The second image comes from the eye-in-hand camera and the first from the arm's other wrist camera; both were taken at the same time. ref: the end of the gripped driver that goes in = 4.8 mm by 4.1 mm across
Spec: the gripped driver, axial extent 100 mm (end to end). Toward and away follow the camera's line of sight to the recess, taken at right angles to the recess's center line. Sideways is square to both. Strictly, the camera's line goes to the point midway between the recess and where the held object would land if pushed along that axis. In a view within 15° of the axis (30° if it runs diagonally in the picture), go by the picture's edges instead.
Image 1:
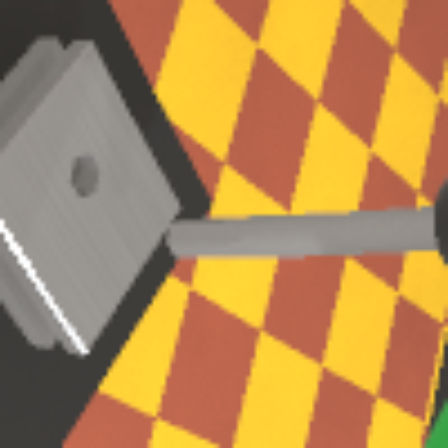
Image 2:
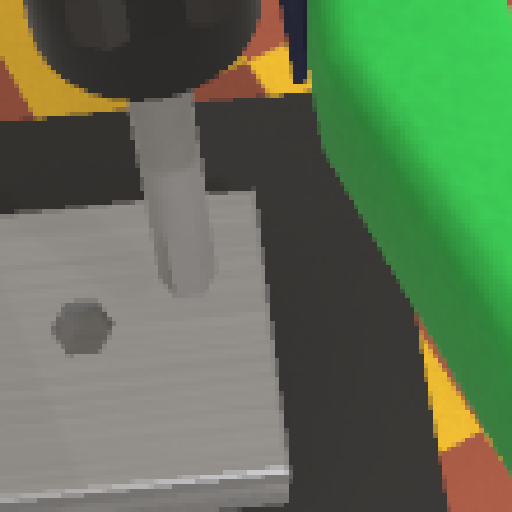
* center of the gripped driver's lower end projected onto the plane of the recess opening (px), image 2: (190, 313)
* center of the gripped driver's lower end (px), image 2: (188, 275)
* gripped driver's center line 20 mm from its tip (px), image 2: (167, 144)
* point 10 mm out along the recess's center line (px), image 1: (153, 183)
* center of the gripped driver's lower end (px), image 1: (175, 238)
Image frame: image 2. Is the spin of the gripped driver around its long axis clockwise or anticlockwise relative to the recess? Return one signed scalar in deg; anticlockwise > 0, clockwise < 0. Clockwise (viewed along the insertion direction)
0
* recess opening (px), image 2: (82, 327)
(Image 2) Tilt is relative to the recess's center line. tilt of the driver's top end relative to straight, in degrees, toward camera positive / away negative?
-7°
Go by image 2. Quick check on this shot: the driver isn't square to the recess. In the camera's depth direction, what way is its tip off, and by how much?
Toward the camera, 7°
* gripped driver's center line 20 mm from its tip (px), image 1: (328, 234)
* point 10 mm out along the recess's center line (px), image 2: (73, 281)
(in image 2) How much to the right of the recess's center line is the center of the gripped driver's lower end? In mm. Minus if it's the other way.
9
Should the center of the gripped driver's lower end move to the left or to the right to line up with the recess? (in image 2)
left
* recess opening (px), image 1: (85, 175)
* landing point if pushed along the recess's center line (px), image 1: (119, 231)
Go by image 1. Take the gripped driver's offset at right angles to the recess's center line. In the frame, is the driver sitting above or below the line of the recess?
Below
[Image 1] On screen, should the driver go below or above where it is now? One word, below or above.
above
